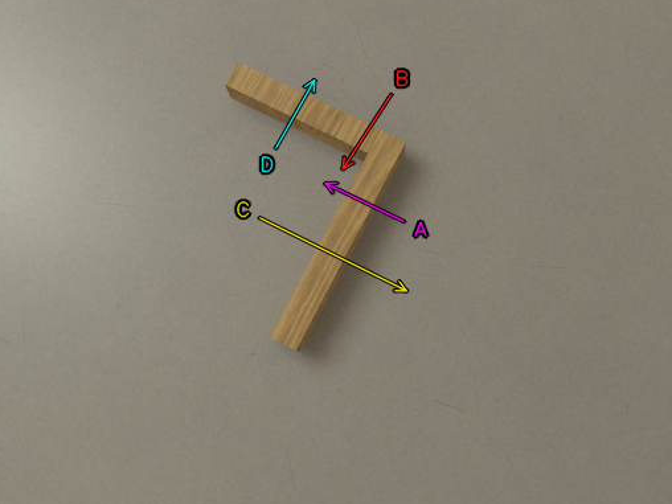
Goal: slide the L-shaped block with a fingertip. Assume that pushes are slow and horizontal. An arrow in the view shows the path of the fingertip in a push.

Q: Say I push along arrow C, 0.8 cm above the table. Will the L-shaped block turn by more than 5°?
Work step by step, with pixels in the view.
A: The push goes from [259, 217] to [406, 290].
In the view, it goes mostly right.
The center of mass is at [325, 186].
The push's line passes below the center of mass.
Pushing right, below the center of mass, turns it counterclockwise.
Answer: Yes.
